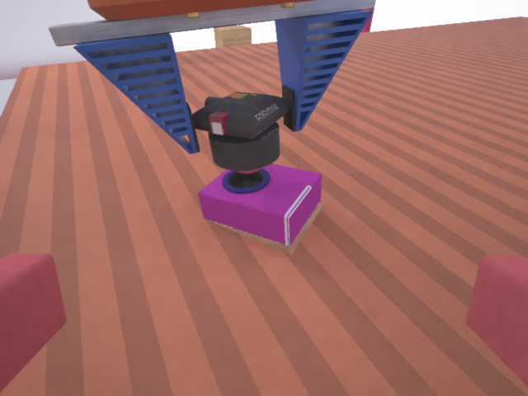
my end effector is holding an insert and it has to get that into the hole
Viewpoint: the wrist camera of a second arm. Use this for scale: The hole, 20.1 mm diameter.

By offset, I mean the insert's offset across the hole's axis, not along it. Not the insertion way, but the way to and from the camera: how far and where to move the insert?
6.0 mm farther from the camera
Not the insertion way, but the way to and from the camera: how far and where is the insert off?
6.0 mm too close to the camera
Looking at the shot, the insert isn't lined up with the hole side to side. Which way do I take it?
Left
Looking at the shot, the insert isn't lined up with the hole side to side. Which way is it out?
Right
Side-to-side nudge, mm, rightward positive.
-1.9 mm
